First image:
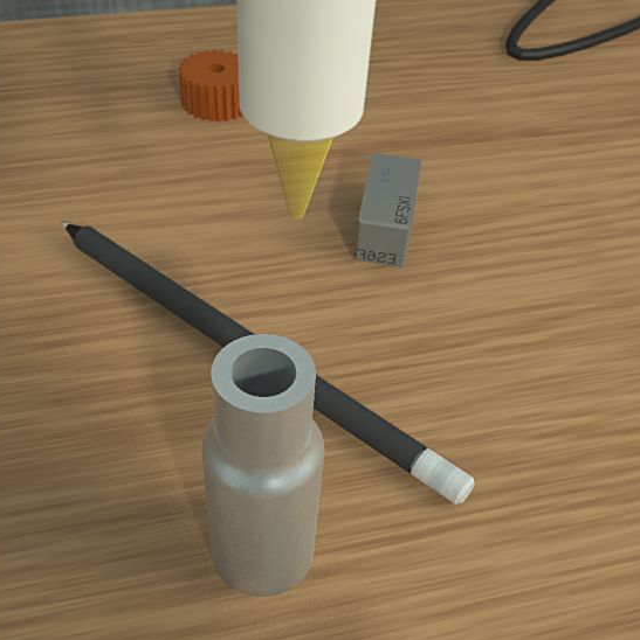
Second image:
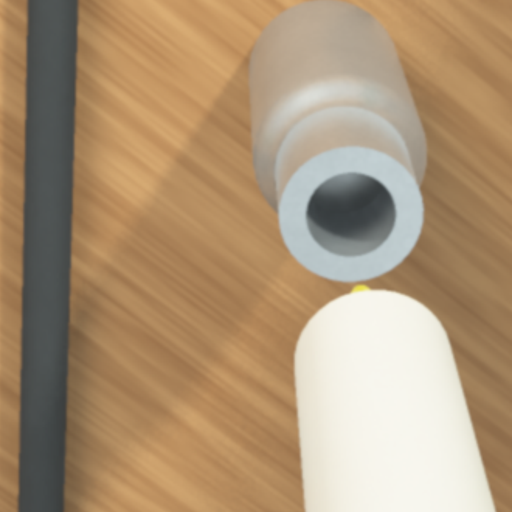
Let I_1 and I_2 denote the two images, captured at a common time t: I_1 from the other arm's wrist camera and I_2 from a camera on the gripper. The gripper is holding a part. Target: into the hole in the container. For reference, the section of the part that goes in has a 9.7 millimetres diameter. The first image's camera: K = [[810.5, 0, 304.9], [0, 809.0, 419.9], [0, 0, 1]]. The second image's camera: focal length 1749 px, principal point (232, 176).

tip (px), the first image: (296, 214)
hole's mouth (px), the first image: (263, 371)
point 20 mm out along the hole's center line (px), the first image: (264, 284)
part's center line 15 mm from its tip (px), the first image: (300, 114)
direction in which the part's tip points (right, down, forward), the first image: [-0.05, 0.62, 0.79]
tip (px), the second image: (360, 293)
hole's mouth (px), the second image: (351, 215)
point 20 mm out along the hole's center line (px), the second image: (363, 278)
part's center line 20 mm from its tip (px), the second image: (375, 379)
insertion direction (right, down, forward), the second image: [0.00, -0.34, 0.94]
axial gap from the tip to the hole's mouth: 34.3 mm
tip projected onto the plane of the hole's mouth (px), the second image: (340, 181)
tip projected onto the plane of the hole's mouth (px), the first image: (289, 379)
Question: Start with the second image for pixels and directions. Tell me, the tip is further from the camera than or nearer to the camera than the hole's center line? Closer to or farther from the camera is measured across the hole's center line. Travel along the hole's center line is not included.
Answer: nearer
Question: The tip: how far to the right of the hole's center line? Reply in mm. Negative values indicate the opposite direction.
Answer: -0.5
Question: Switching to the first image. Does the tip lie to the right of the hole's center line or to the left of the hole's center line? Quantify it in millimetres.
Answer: right, 4.4 mm
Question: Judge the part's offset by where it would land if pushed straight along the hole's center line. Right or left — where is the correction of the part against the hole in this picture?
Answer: Left
